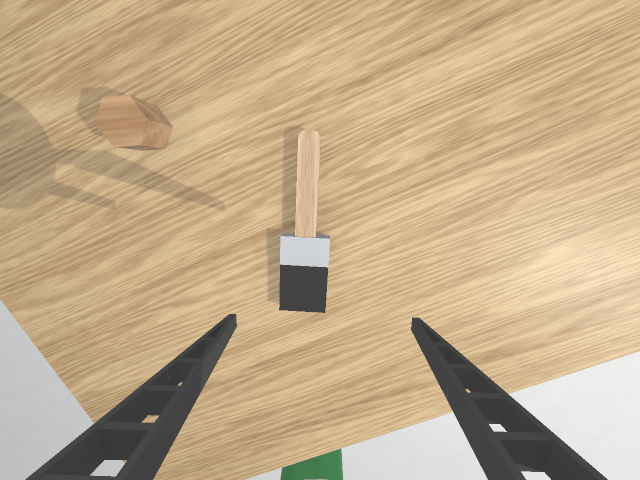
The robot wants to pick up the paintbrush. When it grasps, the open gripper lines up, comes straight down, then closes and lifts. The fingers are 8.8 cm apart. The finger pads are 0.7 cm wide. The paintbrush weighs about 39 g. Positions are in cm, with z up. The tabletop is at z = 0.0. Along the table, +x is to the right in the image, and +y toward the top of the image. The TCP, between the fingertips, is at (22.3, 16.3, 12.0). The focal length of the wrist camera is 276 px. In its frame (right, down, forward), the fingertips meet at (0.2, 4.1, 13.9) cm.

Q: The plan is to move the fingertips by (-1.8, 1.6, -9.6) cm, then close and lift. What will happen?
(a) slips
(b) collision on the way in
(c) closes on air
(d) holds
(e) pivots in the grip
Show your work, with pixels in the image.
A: Open fingertips: (249, 242) and (355, 244)
Their height above the table: 2.4 cm
Way in: clear.
Between the pads: nothing. They close 1.1 cm short of it.
Answer: c
